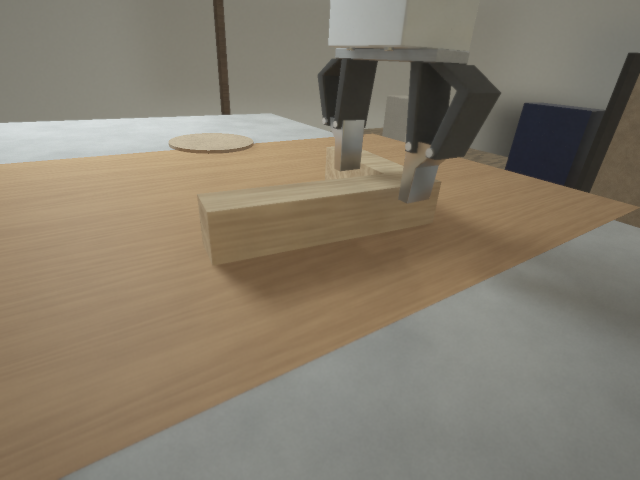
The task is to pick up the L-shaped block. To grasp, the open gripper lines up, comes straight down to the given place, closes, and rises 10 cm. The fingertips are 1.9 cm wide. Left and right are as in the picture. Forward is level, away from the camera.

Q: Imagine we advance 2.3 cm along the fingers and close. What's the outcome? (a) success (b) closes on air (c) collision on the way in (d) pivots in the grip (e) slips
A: a
